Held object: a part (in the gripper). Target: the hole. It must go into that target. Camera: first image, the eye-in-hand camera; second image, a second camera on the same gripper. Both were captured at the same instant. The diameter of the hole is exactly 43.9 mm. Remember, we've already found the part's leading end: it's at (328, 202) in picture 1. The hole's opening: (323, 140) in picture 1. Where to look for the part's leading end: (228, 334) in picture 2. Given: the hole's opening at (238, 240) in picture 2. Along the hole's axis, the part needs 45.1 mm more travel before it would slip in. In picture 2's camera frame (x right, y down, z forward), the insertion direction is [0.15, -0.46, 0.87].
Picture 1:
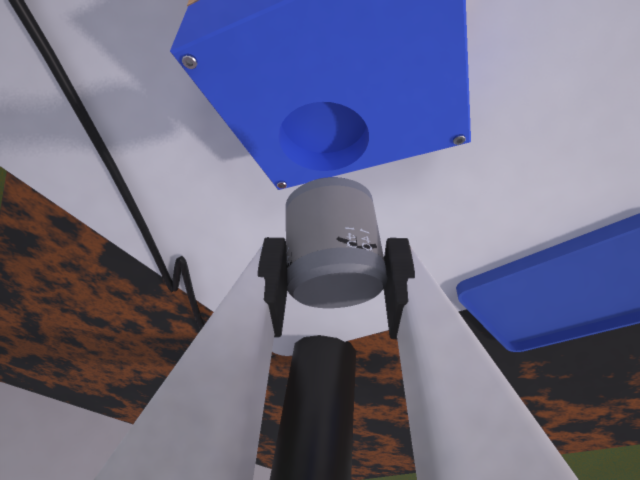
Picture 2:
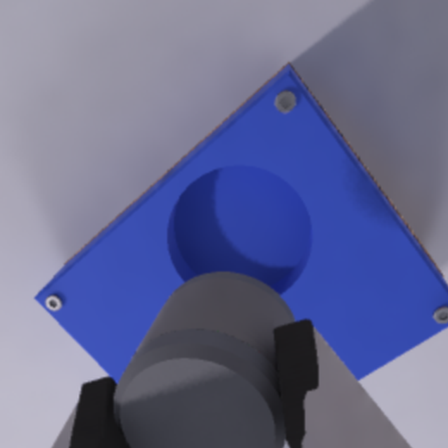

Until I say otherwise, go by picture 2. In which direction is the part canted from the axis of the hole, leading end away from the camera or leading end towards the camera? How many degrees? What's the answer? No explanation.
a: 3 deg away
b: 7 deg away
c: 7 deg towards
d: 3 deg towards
d

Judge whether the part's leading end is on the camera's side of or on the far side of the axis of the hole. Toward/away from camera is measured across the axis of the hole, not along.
far side

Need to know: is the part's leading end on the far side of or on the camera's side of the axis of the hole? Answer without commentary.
far side

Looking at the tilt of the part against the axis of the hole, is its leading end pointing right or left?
right

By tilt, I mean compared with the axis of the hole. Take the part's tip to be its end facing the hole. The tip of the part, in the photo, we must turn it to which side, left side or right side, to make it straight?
left
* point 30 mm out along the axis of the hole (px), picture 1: (322, 188)
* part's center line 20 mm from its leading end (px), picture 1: (333, 246)
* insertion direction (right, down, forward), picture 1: [0.02, -0.86, 0.51]
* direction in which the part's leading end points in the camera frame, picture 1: [-0.07, -0.85, 0.52]
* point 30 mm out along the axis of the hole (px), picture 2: (230, 274)
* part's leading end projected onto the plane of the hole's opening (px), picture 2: (240, 271)
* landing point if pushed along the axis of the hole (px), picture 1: (329, 124)

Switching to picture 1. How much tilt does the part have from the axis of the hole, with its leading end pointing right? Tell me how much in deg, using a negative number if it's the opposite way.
-5

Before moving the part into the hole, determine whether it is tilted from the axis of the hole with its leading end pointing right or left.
left
